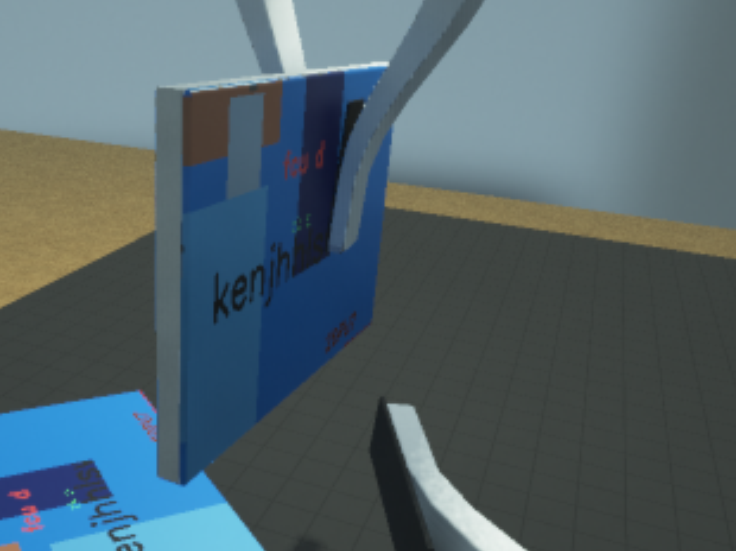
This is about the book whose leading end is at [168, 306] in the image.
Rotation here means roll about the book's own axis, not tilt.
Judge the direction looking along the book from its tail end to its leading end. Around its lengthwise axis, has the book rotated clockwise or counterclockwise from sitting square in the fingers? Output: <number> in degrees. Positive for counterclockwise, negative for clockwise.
-5
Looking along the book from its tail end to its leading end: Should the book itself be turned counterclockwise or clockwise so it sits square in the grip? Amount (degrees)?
Counterclockwise, 5°
